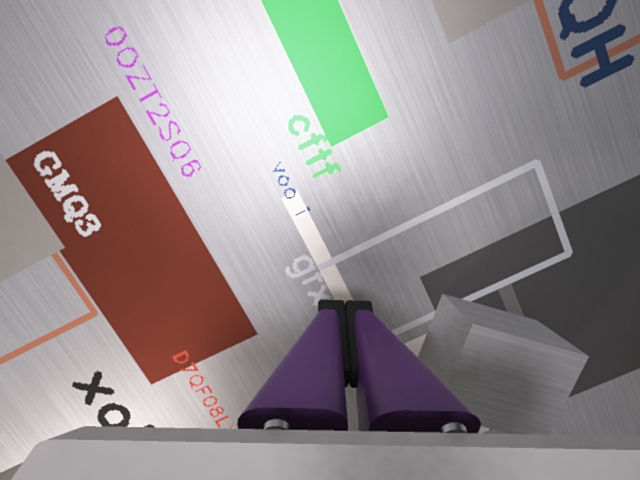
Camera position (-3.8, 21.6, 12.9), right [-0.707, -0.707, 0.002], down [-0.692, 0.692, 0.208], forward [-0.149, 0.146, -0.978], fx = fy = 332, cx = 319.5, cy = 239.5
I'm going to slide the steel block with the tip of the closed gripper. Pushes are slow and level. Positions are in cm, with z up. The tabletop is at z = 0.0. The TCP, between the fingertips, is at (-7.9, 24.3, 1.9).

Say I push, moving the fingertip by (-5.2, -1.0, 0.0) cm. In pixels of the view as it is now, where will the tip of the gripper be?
(460, 382)

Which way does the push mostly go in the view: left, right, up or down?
right

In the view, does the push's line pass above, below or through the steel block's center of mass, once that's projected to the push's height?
Below it

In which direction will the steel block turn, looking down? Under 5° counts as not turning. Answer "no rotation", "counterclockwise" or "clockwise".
counterclockwise

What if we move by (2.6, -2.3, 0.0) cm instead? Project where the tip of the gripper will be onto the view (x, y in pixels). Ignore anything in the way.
(339, 210)

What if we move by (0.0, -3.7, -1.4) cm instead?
(410, 229)

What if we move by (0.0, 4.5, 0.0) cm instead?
(258, 387)

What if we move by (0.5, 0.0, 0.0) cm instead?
(335, 300)

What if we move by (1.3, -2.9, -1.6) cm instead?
(370, 219)
